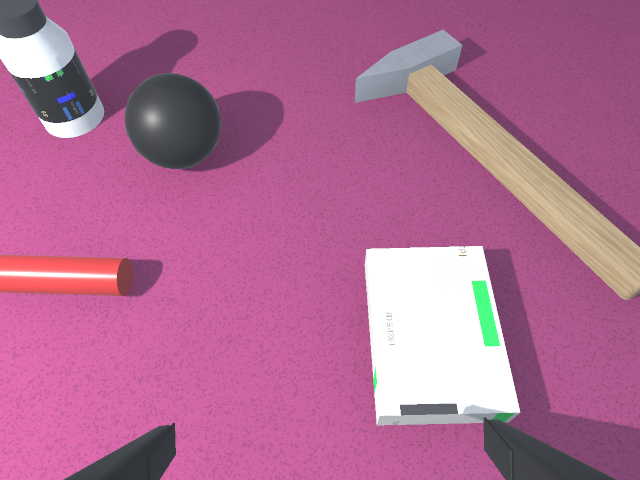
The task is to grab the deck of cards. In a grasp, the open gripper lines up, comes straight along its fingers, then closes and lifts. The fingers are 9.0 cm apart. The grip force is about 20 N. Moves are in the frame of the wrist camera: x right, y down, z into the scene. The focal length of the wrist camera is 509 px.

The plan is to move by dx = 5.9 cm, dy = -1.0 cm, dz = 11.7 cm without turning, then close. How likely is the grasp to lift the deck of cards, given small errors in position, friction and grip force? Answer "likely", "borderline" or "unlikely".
borderline
